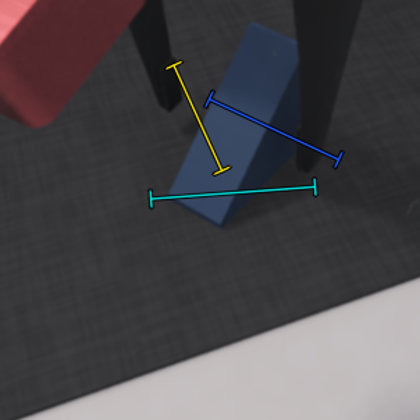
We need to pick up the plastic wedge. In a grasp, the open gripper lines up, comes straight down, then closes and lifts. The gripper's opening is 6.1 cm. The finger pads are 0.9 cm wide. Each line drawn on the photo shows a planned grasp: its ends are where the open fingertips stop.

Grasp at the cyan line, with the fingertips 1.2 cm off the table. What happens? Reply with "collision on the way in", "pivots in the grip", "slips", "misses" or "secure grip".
slips
